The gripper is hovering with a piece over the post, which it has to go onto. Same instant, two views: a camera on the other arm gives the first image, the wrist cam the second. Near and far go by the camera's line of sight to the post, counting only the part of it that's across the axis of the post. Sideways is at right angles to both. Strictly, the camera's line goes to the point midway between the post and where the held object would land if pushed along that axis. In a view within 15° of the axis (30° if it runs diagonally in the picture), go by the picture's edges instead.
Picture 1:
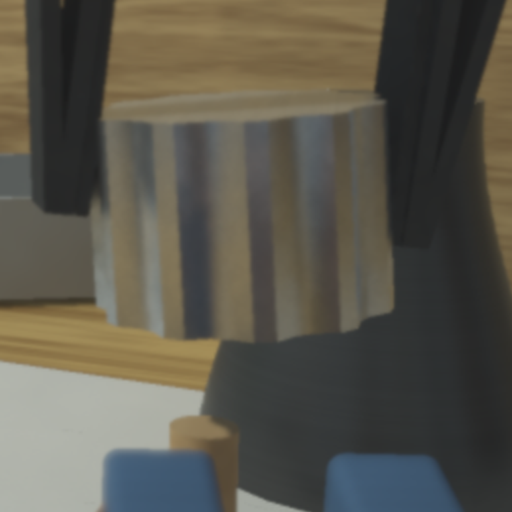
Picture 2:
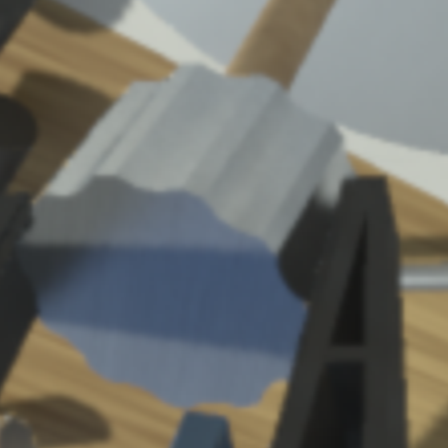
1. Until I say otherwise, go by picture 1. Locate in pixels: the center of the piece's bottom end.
(242, 301)
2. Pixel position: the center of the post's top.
(204, 426)
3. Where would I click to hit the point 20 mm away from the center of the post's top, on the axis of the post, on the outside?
(208, 226)
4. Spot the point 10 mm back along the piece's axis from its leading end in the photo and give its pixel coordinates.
(237, 199)
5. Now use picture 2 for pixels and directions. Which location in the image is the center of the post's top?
(245, 102)
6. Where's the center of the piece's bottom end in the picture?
(239, 183)
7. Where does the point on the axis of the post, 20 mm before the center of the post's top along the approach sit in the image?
(183, 211)
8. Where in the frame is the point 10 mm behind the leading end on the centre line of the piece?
(201, 241)
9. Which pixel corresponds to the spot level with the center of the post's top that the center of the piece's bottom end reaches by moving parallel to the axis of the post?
(276, 114)
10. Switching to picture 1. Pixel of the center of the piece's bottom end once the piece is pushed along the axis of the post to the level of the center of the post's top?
(239, 430)
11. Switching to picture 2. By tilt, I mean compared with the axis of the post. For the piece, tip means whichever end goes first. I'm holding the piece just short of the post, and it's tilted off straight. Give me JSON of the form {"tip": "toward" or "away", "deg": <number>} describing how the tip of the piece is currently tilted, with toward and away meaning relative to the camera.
{"tip": "toward", "deg": 2.4}
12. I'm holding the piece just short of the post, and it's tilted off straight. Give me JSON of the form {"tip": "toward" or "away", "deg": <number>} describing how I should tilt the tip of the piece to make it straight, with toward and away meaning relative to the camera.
{"tip": "away", "deg": 2.4}
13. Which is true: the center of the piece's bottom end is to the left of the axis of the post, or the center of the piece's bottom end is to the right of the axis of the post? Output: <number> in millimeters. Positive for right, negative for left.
3.4
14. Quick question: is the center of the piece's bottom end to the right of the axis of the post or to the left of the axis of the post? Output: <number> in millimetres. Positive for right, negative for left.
3.4
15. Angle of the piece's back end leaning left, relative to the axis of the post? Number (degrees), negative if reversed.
3.4
